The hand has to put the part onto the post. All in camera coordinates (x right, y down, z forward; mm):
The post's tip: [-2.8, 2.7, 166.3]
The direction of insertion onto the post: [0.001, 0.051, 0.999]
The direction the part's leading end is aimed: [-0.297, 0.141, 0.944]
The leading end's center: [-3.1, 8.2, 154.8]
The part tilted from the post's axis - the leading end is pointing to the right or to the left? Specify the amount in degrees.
Left, 17°

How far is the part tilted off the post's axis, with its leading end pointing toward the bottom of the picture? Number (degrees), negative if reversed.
5

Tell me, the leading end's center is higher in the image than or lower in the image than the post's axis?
Lower
